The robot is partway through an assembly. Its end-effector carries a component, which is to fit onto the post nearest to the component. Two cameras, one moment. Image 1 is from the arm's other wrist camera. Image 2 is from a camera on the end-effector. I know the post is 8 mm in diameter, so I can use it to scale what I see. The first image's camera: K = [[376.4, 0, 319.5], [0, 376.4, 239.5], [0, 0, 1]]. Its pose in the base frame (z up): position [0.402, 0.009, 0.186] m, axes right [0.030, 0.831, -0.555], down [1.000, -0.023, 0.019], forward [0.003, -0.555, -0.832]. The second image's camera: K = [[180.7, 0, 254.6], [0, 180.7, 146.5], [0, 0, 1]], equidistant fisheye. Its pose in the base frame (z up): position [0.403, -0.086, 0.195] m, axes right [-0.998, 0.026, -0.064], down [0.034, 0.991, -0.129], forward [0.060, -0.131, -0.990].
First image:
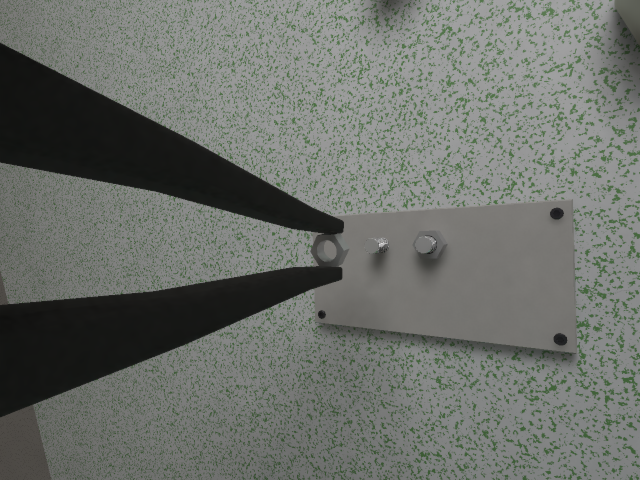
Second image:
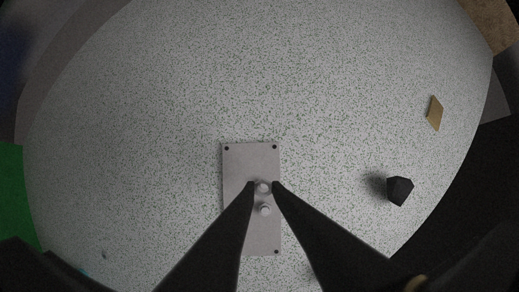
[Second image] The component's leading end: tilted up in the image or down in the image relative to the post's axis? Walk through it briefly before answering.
Leading end at [263, 187]
10 mm back along its center line: [262, 190]
If it were straight, that would be at [263, 188]
The difference has a component of 2.0 px down in the image
At about 1.36 px/mm, that's 2.0 / 1.36 = 1.5 mm
Its back end leans asin(1.5 / 10) = 9° that way, so its leading end points up in the image
Final answer: Up
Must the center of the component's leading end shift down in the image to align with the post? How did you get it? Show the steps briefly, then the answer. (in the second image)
Leading end at [263, 187], post at [264, 185]
Gap along the axis ≈ 33.1 mm
Pushed straight on, it lands at [264, 183]
Its miss has a component of 1.3 px up in the image
Scale that way ≈ 1.03 px/mm
Offset = 1.3 / 1.03 = 1.3 mm
Final answer: Yes
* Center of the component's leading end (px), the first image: [333, 248]
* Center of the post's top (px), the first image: [371, 245]
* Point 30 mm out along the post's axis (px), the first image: [339, 248]
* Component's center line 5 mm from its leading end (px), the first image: [328, 250]
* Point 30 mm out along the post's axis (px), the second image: [263, 188]
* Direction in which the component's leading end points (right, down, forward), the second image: [0.16, -0.02, 0.99]
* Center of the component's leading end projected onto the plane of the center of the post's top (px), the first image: [368, 246]
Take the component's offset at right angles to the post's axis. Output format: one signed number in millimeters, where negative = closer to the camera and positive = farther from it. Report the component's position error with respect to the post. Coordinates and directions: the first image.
1.3
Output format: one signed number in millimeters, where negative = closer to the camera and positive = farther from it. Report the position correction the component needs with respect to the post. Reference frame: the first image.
-1.3
